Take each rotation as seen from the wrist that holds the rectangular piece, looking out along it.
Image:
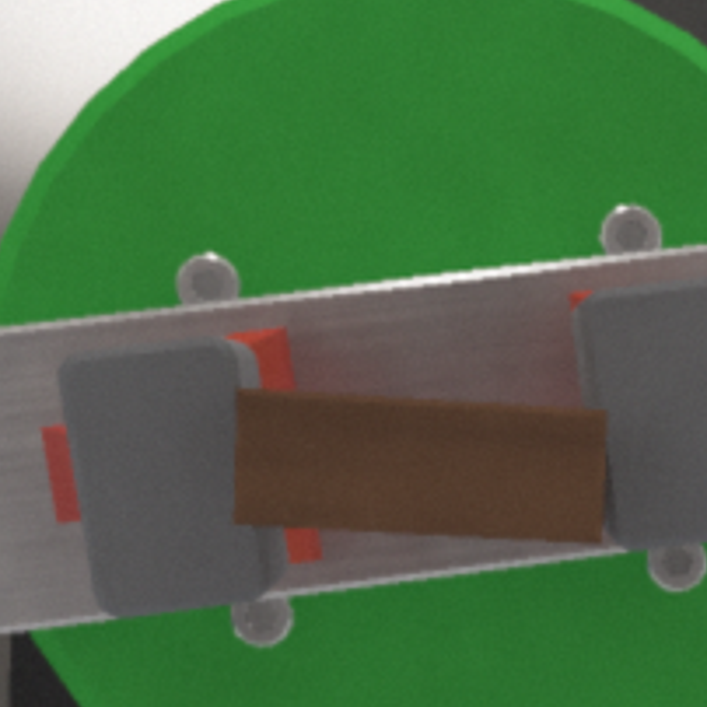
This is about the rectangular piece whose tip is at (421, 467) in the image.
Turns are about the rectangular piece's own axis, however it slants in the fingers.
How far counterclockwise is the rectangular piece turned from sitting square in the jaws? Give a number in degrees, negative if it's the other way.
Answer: 10
